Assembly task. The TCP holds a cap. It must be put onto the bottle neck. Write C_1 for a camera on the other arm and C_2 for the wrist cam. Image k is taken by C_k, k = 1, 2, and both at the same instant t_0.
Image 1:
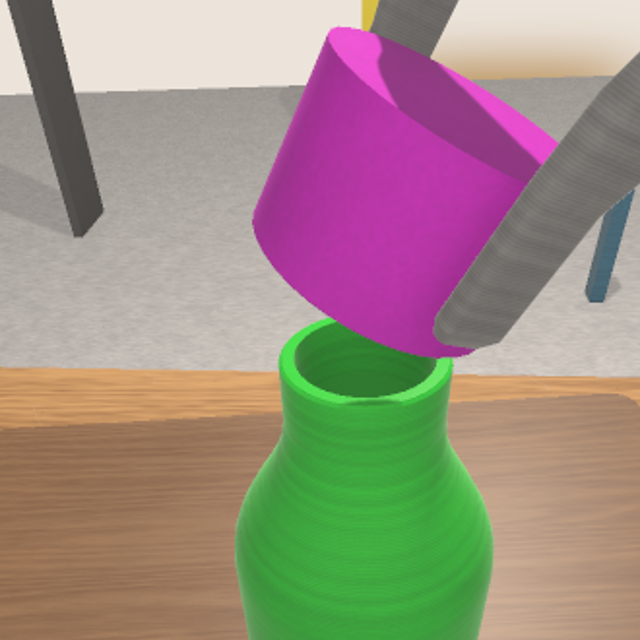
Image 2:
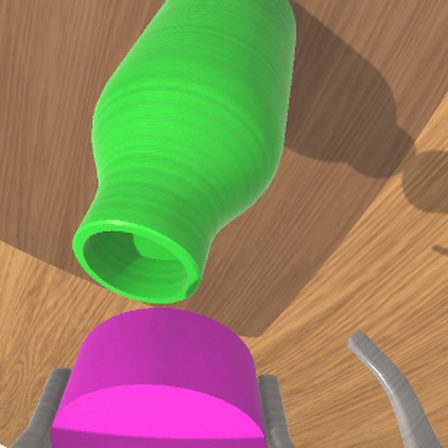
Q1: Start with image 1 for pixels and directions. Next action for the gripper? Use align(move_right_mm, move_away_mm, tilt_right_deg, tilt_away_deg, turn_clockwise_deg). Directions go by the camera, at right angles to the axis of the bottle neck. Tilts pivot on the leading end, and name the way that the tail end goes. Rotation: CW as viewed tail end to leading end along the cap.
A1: align(-0.9, 13.5, -27, 1, 0)
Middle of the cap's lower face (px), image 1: [372, 270]
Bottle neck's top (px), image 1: [364, 354]
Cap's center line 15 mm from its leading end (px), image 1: [434, 165]
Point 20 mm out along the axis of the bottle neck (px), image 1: [366, 241]
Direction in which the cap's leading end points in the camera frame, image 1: [-0.41, 0.65, 0.64]
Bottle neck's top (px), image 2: [134, 267]
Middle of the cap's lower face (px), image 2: [165, 375]
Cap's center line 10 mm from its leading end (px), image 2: [162, 409]
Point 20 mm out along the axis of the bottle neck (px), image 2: [103, 342]
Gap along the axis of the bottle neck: 22 mm
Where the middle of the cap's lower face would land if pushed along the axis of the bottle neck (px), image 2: [191, 290]
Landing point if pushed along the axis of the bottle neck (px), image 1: [369, 403]

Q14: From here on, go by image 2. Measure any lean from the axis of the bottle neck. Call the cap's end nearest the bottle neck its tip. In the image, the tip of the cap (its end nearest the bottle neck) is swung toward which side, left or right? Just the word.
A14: left

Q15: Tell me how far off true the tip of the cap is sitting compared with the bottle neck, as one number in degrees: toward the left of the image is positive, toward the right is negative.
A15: 5°

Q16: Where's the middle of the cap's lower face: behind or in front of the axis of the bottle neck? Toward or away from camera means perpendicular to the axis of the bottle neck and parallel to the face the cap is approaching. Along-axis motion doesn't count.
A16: Behind
